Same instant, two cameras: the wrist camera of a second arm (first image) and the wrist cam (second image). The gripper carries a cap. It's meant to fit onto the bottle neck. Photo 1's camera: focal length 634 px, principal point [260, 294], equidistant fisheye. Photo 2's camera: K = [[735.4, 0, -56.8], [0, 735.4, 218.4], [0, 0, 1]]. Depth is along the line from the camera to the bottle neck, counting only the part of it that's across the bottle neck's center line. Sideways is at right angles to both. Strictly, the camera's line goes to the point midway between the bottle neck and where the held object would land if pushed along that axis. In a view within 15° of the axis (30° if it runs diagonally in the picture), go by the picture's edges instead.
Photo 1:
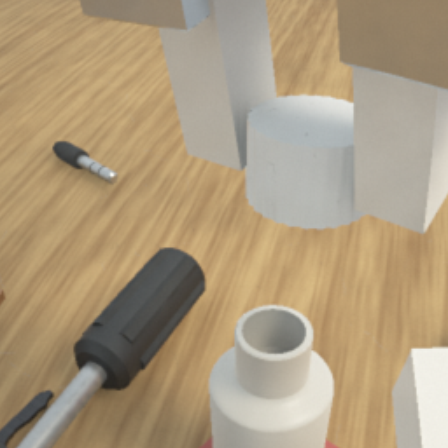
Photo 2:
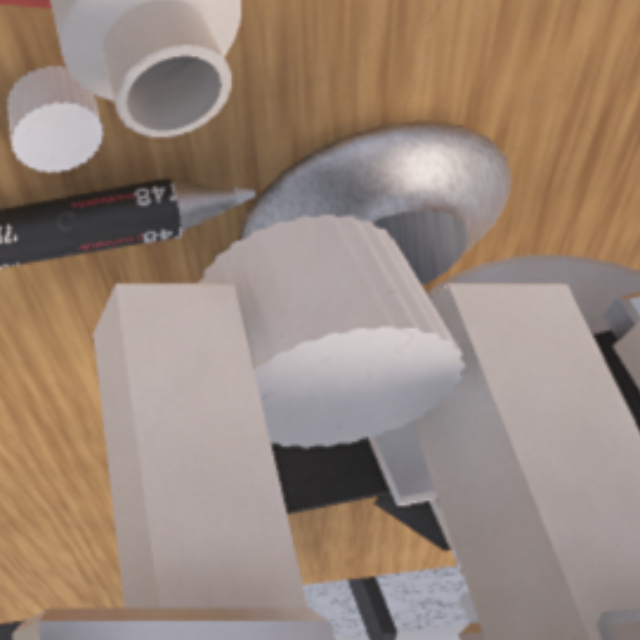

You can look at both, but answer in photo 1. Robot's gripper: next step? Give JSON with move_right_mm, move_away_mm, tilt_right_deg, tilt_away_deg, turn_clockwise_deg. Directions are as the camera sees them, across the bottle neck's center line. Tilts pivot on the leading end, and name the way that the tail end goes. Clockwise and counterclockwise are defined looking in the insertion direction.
{"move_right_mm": -5.3, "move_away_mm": 2.3, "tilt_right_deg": 0, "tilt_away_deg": -2, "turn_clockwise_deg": 0}
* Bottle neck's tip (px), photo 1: [274, 330]
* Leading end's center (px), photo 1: [308, 194]
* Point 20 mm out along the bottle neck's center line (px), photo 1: [277, 261]
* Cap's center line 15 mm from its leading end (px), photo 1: [314, 120]
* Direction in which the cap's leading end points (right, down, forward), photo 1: [-0.03, 0.78, 0.63]
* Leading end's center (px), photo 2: [294, 283]
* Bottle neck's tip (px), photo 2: [173, 95]
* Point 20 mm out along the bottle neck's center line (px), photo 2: [207, 183]
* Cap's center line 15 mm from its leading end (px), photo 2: [341, 390]
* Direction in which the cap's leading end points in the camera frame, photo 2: [0.00, -0.70, 0.71]
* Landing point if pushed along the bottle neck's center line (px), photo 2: [210, 92]
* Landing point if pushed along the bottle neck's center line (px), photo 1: [297, 339]
